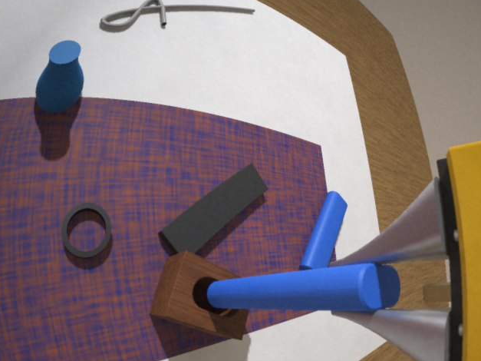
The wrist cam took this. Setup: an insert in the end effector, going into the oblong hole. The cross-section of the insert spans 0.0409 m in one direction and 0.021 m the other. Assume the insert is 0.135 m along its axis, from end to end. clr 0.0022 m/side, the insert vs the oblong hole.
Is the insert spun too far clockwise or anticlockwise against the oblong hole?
anticlockwise
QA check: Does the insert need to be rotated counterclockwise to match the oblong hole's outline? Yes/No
No
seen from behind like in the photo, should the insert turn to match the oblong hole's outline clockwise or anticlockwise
clockwise
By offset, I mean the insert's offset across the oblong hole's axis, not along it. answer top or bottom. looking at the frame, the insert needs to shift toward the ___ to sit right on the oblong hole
bottom
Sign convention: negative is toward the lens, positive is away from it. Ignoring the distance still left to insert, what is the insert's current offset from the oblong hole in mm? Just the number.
7
